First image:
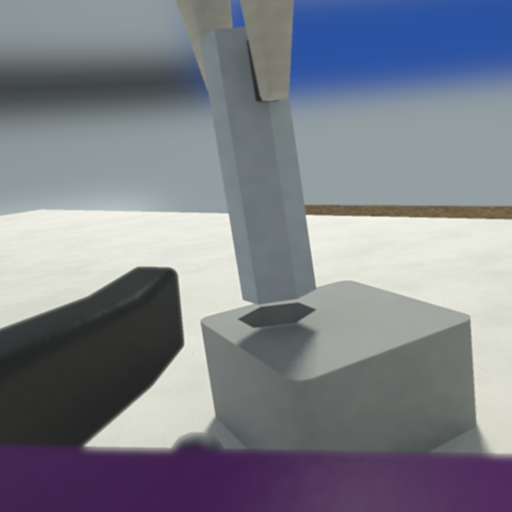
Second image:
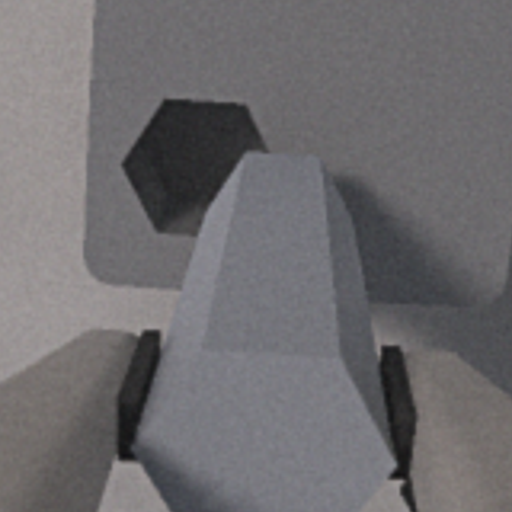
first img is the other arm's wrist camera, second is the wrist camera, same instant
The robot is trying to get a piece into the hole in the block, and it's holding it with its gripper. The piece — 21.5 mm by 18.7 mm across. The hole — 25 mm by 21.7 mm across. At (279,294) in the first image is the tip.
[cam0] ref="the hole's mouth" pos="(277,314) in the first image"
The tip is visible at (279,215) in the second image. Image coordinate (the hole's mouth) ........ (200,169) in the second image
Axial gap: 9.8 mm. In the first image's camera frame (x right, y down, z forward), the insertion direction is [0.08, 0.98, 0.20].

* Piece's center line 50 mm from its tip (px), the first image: (253,121)
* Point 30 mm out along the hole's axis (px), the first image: (265,221)
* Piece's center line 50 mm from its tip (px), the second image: (270,348)
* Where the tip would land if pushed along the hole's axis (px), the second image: (276,198)
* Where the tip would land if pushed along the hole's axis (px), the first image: (283,326)
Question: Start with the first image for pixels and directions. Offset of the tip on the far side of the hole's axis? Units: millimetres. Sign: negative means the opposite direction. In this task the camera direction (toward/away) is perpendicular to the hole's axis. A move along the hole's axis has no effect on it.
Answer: -12.6
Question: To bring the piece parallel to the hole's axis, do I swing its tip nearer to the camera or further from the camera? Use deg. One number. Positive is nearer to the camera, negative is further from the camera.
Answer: -3
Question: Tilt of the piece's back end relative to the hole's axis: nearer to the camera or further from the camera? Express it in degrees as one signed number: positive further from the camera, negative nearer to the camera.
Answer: 3
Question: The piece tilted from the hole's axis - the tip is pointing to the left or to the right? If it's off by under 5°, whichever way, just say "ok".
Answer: ok
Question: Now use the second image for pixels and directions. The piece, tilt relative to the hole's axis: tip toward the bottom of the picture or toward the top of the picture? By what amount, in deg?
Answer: 0°
